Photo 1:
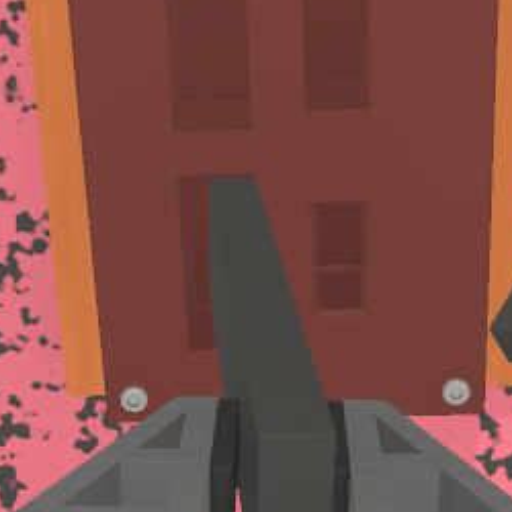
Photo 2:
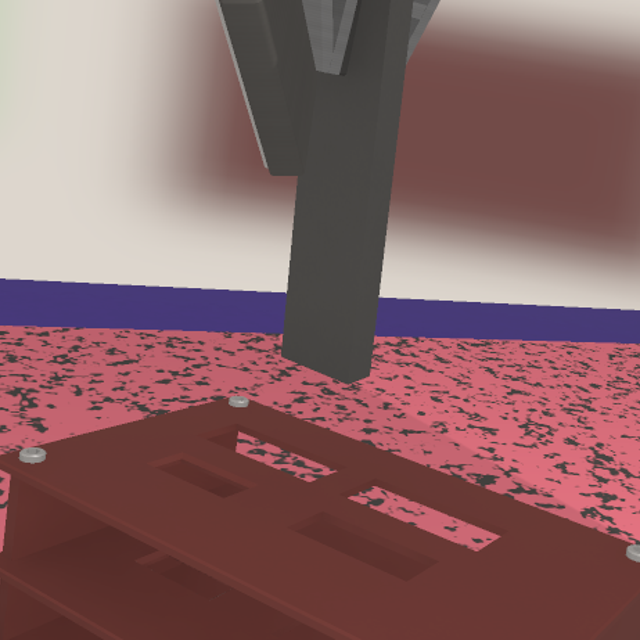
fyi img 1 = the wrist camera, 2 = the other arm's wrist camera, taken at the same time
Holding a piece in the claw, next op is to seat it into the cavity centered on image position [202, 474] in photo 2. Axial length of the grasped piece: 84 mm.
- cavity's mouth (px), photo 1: (339, 260)
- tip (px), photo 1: (231, 237)
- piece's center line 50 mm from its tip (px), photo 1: (261, 371)
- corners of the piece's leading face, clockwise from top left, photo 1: (208, 178), (254, 178), (254, 293), (209, 295)
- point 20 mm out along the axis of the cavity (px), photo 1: (344, 306)
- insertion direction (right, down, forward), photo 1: [0.03, -0.38, 0.92]
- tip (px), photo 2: (324, 366)
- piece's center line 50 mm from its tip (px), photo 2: (348, 137)
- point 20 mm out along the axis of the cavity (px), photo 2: (214, 382)
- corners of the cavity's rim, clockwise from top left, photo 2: (154, 463), (182, 455), (250, 484), (223, 494)
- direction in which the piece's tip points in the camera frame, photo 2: [-0.13, 0.96, 0.23]
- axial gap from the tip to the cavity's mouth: 24.5 mm
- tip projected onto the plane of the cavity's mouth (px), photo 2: (309, 475)
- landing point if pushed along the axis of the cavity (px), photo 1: (237, 187)

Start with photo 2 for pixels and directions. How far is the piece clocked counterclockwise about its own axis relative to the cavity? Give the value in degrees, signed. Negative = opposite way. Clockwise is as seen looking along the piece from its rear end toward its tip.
-2.6

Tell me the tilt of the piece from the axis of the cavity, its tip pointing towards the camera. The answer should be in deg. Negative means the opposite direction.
-6.3

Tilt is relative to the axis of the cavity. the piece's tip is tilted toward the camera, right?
no

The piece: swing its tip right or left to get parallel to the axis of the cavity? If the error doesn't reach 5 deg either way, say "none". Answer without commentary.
none

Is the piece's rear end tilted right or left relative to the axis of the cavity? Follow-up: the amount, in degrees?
left, 2.4 deg

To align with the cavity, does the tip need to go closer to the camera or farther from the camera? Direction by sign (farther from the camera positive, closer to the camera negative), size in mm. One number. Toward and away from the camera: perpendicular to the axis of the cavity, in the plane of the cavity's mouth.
-4.4

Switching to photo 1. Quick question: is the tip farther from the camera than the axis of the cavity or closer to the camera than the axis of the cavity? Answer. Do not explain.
closer

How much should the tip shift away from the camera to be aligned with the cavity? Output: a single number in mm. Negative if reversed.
+14.0

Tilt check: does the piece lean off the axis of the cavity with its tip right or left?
left

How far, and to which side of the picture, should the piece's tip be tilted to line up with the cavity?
6.4° to the right
